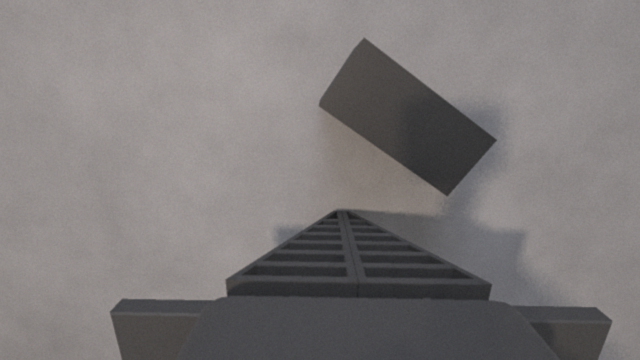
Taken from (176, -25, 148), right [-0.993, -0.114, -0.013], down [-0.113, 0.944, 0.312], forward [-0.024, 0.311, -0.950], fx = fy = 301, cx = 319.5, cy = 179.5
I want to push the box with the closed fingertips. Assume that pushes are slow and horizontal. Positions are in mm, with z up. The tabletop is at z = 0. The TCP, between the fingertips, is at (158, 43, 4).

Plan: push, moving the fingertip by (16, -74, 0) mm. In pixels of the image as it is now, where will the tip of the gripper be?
(328, 65)

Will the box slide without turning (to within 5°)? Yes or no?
No
